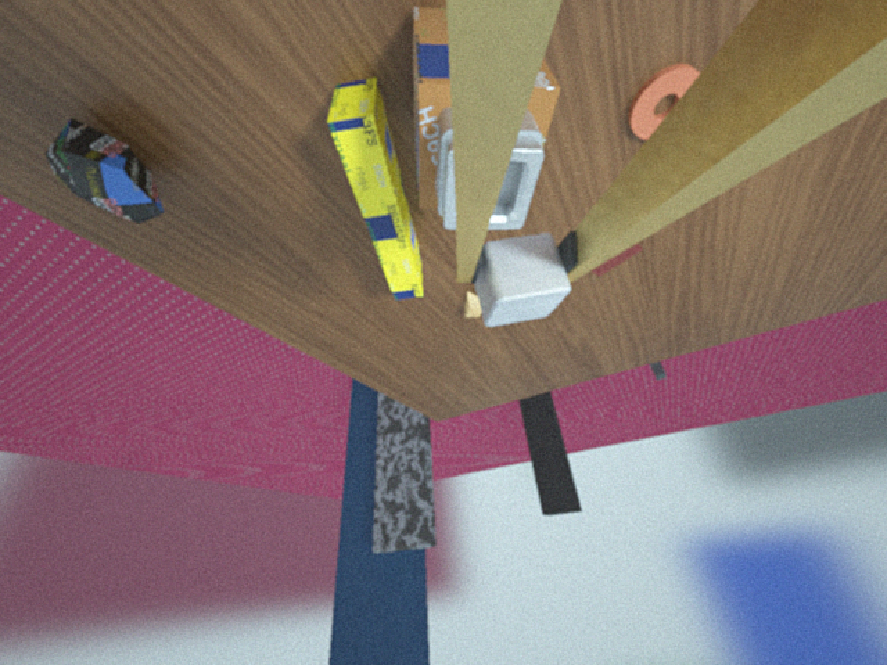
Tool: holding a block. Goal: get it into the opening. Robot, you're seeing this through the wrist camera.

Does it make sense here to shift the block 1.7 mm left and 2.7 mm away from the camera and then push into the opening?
No. Swing the block's rear end 17° toward the camera, pivoting on its leading end. Roll it 3° clockwise, as seen from its rear end. Then make that move, and slide it straight in.
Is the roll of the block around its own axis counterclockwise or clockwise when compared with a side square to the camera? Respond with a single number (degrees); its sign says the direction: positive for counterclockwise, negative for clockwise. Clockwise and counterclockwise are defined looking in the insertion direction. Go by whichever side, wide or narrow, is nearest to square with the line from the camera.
-20
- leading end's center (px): [509, 256]
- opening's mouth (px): [489, 194]
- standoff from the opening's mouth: 44.0 mm
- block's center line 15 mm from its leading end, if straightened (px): [517, 285]
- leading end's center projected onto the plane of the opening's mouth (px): [492, 187]
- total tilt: 18°
